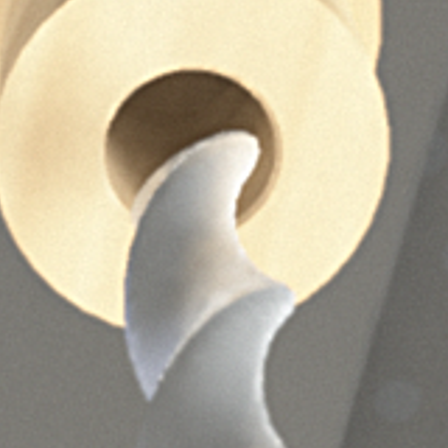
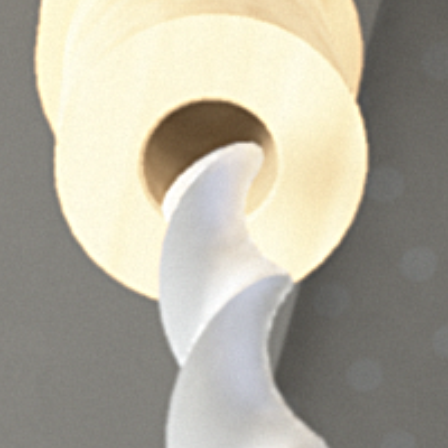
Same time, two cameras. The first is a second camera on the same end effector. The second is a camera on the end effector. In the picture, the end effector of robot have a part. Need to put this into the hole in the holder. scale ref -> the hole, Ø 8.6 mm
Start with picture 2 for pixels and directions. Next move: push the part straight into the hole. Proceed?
Yes. It's lined up and straight, so push it straight in.
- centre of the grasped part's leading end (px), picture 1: [193, 183]
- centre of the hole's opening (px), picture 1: [189, 154]
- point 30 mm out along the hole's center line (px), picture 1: [225, 419]
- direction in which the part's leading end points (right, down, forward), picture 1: [0.00, -0.48, 0.88]
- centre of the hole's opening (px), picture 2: [210, 166]
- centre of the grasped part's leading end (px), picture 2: [212, 182]
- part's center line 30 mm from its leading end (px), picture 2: [242, 419]
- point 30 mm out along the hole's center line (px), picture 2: [236, 389]
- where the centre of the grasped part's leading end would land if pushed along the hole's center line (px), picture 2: [210, 162]
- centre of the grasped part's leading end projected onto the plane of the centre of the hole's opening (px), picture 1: [190, 159]
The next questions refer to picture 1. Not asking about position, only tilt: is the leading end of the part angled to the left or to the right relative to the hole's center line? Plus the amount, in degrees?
right, 0.2°
